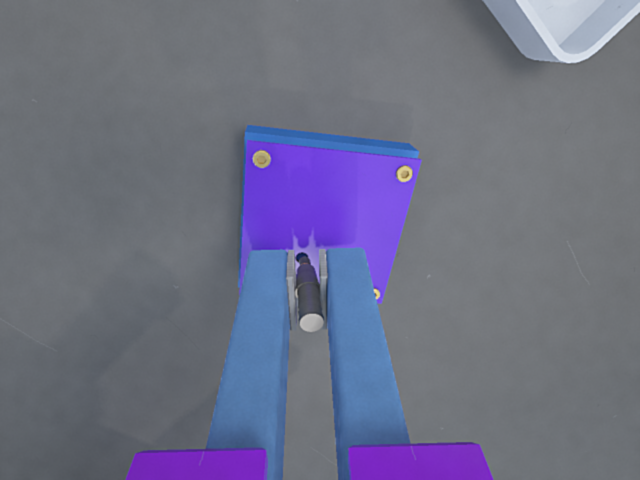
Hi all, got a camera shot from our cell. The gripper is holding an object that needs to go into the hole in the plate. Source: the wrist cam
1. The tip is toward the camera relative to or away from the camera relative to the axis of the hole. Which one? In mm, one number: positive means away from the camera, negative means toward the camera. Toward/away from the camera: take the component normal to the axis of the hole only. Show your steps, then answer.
Tip at (304, 261), hole at (301, 257)
Gap along the axis ≈ 5.9 mm
Pushed straight in, it lands at (303, 253)
Its miss has a component of 4.3 px toward the camera
Scale that way ≈ 2.08 px/mm
Offset = 4.3 / 2.08 = 2.1 mm
So: -2.1
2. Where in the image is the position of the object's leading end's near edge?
(304, 256)
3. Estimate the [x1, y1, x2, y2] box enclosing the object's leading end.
[299, 256, 310, 266]
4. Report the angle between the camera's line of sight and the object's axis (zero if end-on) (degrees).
33 degrees
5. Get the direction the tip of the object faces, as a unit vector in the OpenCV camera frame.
[-0.08, -0.47, 0.88]
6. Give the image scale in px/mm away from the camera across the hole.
2.1
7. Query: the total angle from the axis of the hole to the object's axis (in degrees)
0 degrees
